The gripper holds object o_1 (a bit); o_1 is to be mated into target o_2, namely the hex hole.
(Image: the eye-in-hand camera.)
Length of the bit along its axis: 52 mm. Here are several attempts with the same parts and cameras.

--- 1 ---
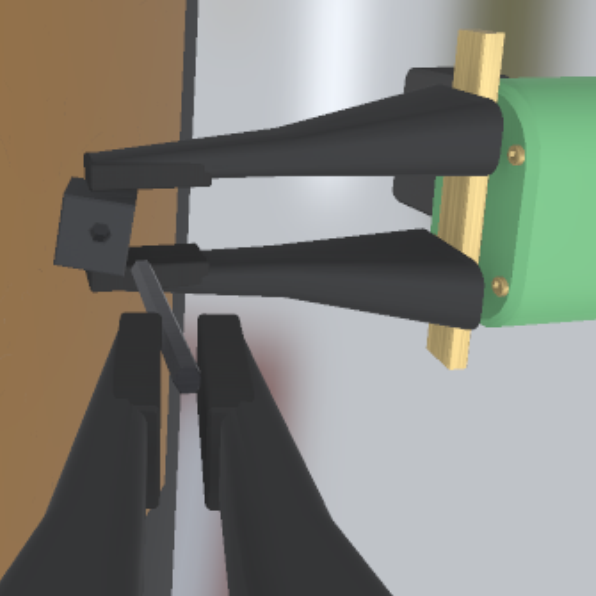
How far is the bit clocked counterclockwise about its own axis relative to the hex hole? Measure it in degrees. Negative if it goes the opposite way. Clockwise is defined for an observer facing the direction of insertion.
9
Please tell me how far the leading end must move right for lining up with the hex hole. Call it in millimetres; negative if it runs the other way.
-10.3
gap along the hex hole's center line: 18.9 mm

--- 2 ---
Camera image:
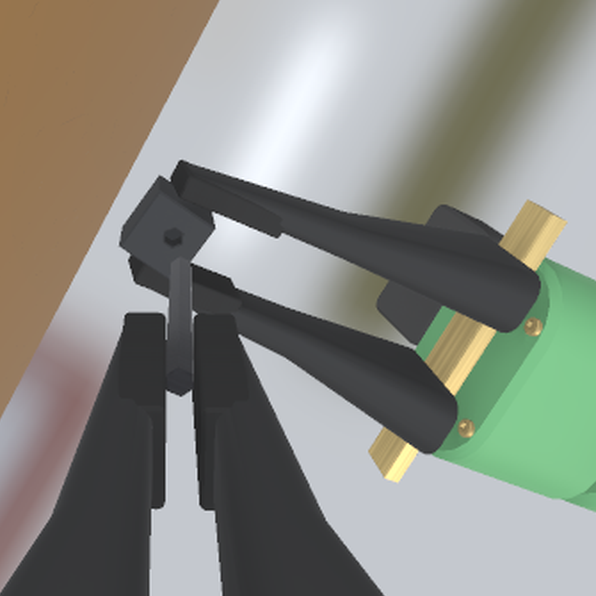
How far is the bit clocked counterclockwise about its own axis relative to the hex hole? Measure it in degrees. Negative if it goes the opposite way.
11
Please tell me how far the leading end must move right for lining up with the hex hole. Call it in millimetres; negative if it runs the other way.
-1.4
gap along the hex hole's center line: 29.5 mm

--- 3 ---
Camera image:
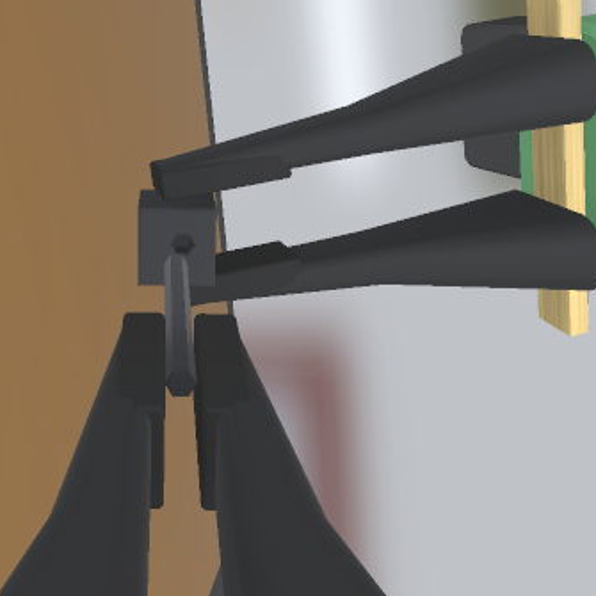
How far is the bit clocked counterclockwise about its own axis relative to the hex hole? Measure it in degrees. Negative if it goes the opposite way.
0
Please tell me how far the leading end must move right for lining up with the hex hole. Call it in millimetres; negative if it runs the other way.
1.6
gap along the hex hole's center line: 6.7 mm

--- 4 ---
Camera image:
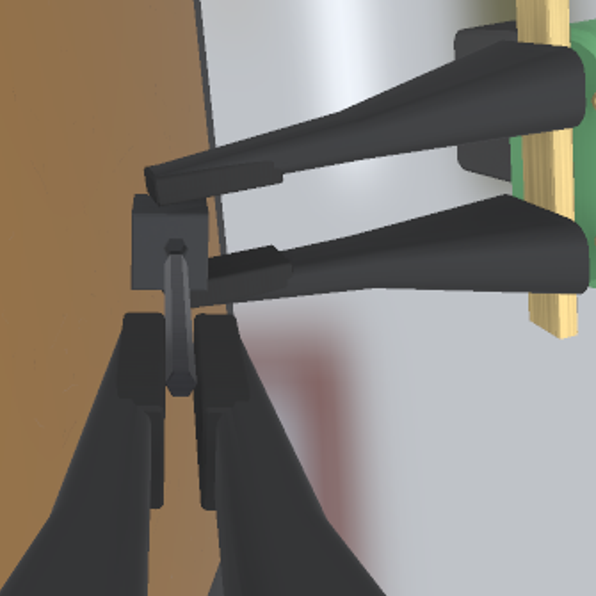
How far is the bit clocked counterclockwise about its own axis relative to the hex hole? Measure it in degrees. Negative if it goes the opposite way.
0
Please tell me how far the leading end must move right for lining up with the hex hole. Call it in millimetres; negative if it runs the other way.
0.0
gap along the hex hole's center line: 8.7 mm

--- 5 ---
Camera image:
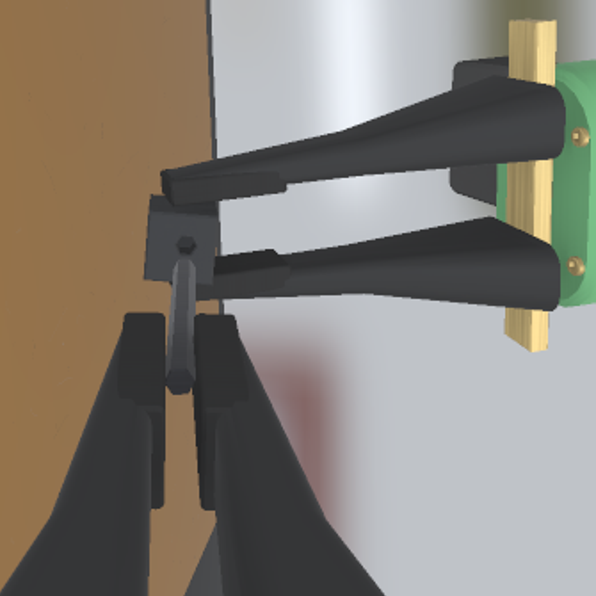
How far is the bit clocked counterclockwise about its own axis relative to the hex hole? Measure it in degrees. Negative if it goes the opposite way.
8
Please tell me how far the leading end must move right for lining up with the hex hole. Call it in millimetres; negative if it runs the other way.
0.4
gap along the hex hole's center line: 26.4 mm
